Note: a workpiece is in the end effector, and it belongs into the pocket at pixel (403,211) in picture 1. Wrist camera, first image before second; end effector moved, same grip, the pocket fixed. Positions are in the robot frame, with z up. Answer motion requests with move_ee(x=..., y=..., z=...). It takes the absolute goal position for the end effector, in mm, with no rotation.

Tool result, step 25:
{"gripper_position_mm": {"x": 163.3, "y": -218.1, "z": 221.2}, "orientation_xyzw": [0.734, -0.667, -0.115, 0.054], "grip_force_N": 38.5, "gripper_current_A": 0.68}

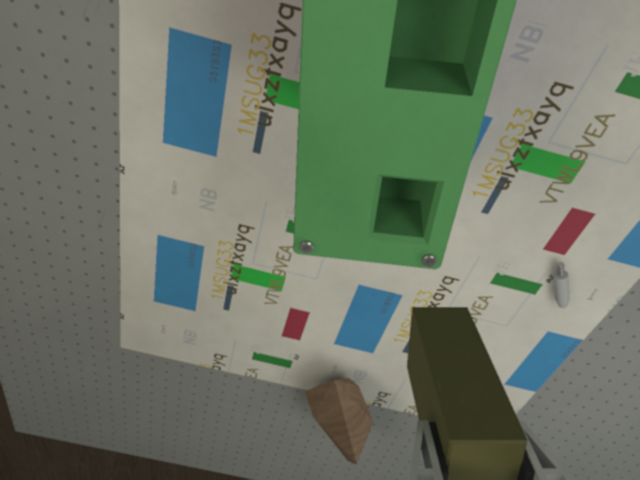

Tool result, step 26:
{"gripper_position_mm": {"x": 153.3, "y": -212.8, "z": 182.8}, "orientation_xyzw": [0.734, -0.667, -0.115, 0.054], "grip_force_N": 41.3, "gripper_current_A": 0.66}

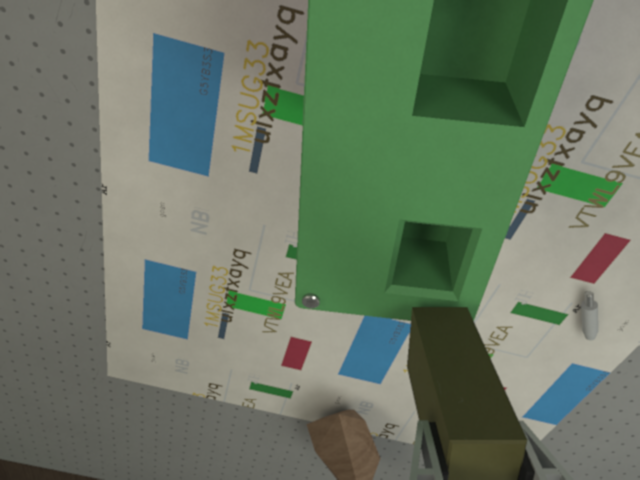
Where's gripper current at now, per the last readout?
0.66 A
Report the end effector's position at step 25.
{"x": 163.3, "y": -218.1, "z": 221.2}
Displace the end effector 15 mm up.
move_ee(x=153.3, y=-212.8, z=197.8)
